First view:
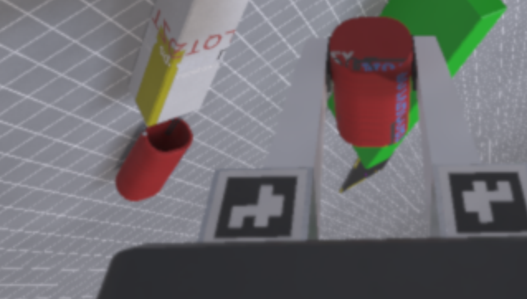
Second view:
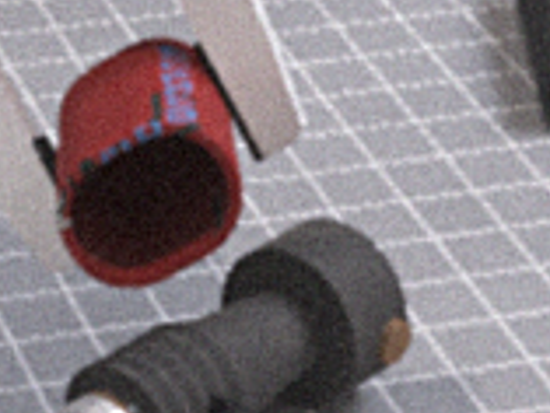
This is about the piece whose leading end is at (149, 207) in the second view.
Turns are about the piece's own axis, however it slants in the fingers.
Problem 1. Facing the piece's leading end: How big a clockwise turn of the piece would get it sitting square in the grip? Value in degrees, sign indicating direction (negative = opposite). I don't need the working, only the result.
0
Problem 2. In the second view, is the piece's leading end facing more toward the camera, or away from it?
toward
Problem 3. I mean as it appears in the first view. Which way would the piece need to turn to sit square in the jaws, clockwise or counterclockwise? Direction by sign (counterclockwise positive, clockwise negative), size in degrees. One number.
0
